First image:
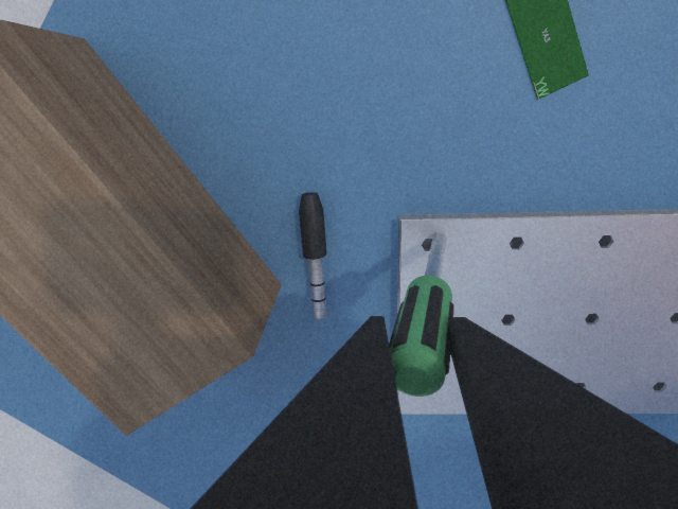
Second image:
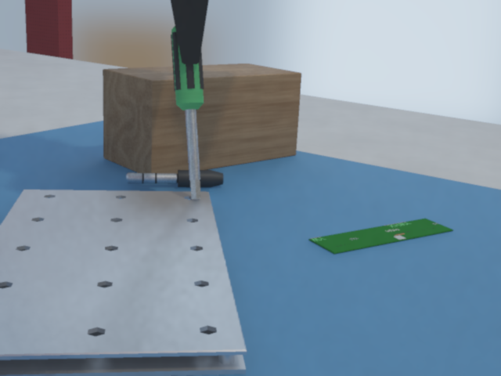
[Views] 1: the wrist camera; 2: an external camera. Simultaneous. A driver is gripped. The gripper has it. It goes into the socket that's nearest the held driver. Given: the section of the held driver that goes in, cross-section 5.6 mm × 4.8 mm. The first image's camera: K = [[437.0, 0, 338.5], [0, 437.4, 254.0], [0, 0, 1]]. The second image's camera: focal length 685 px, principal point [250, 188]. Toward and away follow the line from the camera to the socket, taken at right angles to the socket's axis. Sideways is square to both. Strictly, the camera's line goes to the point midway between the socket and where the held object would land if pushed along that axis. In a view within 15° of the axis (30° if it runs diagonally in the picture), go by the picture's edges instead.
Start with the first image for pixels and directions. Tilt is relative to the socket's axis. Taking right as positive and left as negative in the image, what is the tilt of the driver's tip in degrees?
14.4°

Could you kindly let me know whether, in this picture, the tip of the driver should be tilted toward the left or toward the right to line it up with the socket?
The tip should be tilted toward the left.

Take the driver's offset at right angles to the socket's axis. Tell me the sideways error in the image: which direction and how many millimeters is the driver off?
Right, 5.3 mm

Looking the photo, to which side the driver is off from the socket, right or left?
Right

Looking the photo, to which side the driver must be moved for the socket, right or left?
Left

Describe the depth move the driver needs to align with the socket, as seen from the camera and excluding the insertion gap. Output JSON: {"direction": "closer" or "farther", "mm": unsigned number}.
{"direction": "farther", "mm": 0.8}

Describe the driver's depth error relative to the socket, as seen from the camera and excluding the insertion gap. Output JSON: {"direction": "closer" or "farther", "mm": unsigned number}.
{"direction": "closer", "mm": 0.8}
